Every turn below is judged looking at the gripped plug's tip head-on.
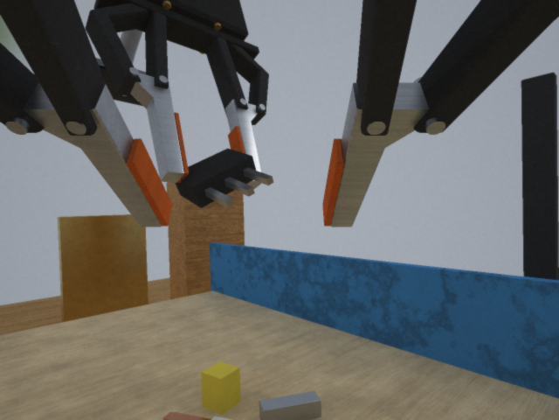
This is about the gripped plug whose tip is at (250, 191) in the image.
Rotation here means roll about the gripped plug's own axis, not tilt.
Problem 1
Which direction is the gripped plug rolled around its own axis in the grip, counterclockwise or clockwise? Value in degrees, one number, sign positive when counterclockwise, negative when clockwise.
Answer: 30.8
